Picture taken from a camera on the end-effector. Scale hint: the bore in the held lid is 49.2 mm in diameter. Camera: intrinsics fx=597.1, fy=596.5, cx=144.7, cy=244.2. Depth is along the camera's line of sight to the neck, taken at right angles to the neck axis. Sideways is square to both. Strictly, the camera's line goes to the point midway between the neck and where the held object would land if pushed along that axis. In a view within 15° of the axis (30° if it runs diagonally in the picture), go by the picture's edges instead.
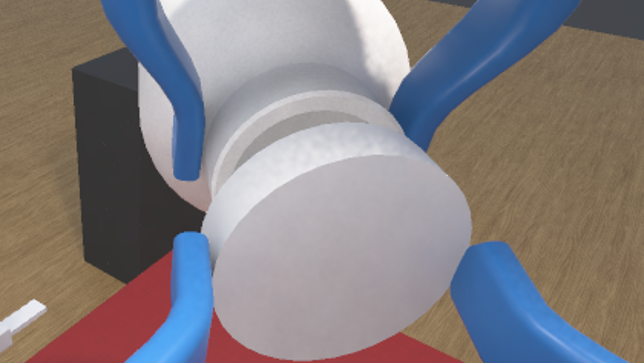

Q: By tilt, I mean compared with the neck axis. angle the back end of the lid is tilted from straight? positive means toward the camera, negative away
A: -5°

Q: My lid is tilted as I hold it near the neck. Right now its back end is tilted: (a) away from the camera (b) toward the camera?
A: a

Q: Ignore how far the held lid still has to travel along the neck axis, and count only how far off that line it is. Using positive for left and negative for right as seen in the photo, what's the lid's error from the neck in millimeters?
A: +2.8 mm

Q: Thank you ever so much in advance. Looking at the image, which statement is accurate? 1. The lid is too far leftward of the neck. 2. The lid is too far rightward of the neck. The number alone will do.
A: 1

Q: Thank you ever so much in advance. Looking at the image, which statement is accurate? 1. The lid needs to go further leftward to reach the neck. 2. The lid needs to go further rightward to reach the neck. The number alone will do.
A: 2

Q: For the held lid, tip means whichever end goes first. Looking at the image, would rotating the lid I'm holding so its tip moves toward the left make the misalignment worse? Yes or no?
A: Yes
